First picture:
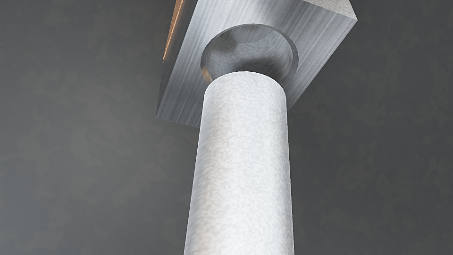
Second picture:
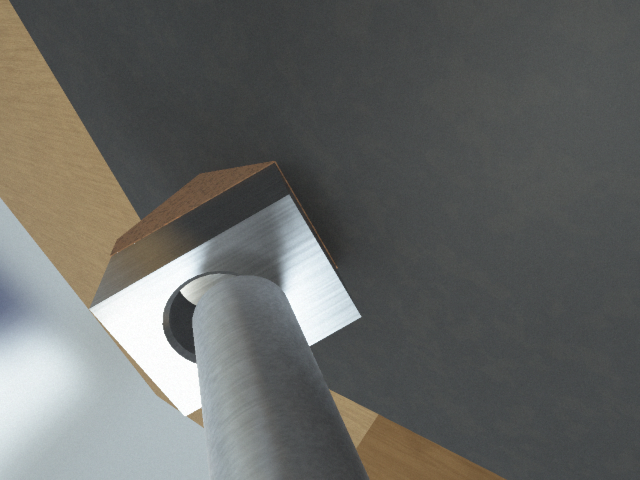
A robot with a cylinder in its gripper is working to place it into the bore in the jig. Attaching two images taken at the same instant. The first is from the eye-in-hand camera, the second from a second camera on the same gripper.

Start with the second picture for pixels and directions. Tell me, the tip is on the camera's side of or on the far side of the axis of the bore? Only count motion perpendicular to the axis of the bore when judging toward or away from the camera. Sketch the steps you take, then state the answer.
The second picture: tip at [241, 316], bore at [219, 320]
The first picture: tip at [244, 97], bore at [249, 65]
Let g be the gap along the axis, d the offset away from the second picture's camera, and s the offset to the right in the second picture
s ≈ 7.3 mm
In the second picture it looks -1.1 mm out along the axis: 0.52 g + 0.86 d - 0.03 s = -1.1
In the first picture it looks 12.0 mm out along the axis: 0.65 g - 0.63 d + 0.42 s = 12.0
Solving: g = 8.0 mm, d = -5.9 mm
Answer: camera's side

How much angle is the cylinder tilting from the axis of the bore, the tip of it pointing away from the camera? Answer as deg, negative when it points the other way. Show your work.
If it were straight, the cylinder would be seen about 31° from end-on
It's seen about 32° from end-on
Its tail end leans 32 - 31 = 1° away from the camera, so its tip points towards the camera
Answer: -1

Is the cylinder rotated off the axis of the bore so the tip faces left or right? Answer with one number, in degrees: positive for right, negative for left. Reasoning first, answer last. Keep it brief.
Tip at [241, 316]
50 mm back along its center line: [271, 424]
If it were straight, that would be at [253, 424]
The difference has a component of 18.7 px right
At about 4.24 px/mm, that's 18.7 / 4.24 = 4.4 mm
Its tail end leans asin(4.4 / 50) = 5° that way, so its tip points left
Answer: -5
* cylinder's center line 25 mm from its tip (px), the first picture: [242, 150]
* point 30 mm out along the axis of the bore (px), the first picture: [254, 124]
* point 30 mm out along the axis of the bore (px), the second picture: [221, 375]
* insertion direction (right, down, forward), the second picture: [-0.19, -0.38, 0.90]
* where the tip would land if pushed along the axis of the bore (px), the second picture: [240, 303]
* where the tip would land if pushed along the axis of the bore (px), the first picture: [243, 83]
